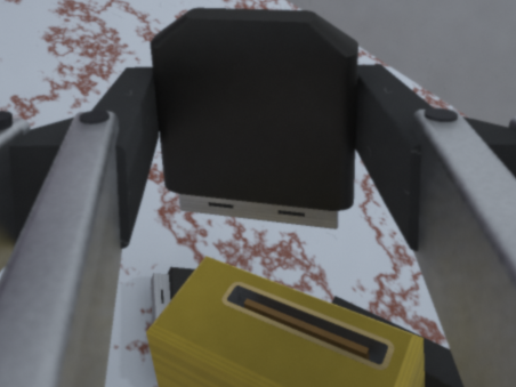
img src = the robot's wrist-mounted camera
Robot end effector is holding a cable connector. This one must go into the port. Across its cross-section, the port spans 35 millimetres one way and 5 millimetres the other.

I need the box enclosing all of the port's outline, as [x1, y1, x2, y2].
[225, 284, 389, 366]
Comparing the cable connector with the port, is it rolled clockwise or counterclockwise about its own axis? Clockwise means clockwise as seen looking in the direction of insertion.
Counterclockwise
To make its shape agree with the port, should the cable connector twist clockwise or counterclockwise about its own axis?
Clockwise
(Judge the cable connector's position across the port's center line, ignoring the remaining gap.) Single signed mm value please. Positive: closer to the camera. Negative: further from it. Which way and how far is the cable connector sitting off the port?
-11.9
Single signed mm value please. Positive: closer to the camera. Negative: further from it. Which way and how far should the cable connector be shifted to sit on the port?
11.9
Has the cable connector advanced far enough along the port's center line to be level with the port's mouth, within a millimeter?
No
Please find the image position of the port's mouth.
(302, 321)
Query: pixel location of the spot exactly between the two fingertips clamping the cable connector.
(252, 102)
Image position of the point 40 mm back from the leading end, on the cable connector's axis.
(251, 50)
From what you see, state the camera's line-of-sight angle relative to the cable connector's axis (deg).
49 deg
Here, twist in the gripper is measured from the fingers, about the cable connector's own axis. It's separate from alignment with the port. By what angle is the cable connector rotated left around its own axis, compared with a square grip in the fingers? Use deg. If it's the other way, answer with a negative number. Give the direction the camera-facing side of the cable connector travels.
+11
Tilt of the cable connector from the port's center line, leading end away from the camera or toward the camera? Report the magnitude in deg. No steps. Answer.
Away, 1 deg
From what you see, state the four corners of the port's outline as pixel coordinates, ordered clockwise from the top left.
(236, 284), (389, 345), (381, 366), (225, 300)
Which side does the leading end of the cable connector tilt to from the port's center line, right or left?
Left
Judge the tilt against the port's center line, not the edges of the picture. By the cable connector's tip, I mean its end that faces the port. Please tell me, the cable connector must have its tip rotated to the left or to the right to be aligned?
To the right.
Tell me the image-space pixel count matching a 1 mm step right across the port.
4.8
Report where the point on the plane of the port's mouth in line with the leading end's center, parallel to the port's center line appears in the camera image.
(266, 280)
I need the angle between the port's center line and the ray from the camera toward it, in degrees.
42 deg
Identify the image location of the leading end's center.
(257, 213)
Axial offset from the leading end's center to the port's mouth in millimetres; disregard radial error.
18.9 mm
